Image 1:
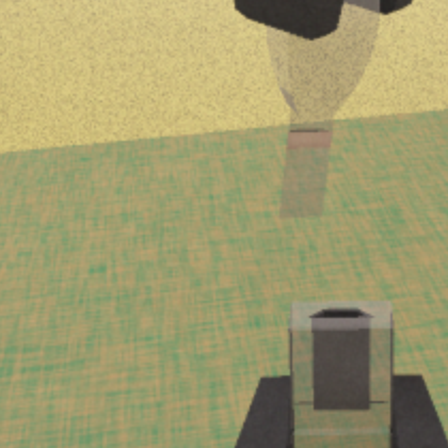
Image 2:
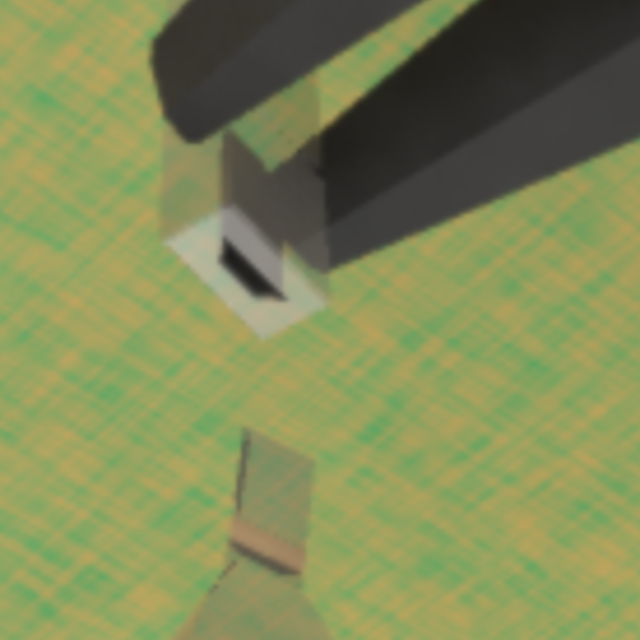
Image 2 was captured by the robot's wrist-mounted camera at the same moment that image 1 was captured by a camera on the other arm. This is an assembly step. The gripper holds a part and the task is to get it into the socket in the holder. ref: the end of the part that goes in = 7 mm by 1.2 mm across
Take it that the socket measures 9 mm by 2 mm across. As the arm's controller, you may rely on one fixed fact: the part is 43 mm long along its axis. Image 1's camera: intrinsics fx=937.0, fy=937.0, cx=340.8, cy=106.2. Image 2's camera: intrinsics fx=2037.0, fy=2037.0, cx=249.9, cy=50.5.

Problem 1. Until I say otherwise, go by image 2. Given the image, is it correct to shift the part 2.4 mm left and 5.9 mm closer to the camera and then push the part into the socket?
Not yet. Swing the part's tail end 6° right and 5° farther from the camera, pivoting on its leading end. Roll it 25° clockwise, as seen from its tail end. Then make that move, and guide it straight in.
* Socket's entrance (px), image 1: (341, 313)
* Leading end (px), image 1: (298, 216)
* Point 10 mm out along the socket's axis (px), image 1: (340, 254)
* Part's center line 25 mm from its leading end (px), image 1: (318, 53)
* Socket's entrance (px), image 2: (246, 274)
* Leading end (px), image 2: (276, 446)
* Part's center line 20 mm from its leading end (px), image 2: (255, 620)
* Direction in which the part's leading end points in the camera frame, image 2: [0.09, -0.52, 0.85]
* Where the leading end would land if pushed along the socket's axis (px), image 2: (273, 321)
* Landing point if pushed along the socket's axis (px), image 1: (301, 308)
